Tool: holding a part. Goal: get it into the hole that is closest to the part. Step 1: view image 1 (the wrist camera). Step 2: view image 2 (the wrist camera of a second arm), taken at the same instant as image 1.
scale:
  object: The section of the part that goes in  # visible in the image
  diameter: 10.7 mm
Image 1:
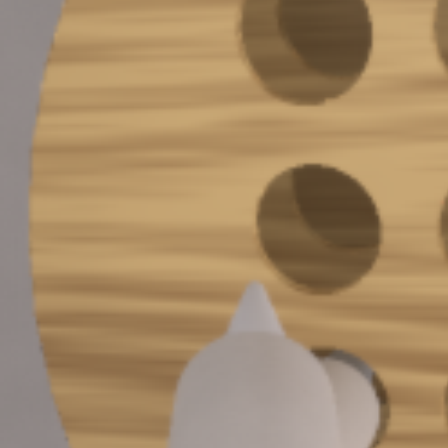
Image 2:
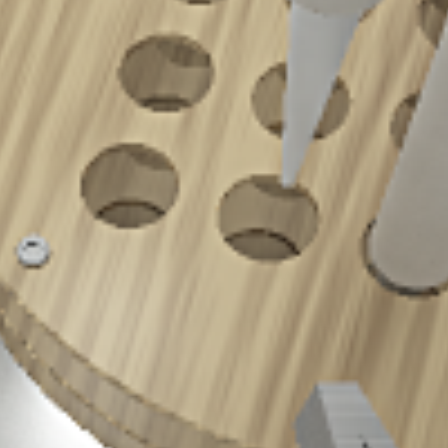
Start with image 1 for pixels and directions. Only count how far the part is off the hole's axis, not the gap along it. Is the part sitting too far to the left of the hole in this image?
Yes
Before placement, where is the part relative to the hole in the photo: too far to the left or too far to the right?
It's too far to the left.
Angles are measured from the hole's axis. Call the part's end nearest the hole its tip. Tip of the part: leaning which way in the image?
Left
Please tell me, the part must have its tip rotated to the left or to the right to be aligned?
To the right.
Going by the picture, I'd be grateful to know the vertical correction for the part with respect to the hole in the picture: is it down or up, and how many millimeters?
Up, 2.4 mm
